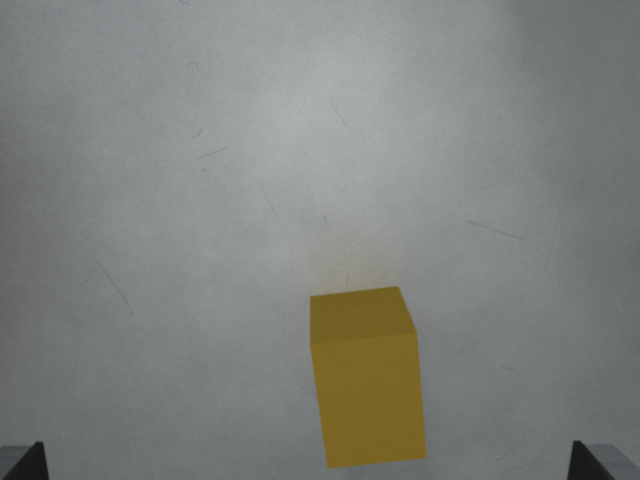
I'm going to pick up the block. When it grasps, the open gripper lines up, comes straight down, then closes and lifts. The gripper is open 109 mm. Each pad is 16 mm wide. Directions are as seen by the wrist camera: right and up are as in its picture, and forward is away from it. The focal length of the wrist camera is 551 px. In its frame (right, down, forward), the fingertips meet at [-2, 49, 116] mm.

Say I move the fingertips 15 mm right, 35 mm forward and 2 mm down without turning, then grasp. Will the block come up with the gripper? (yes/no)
no
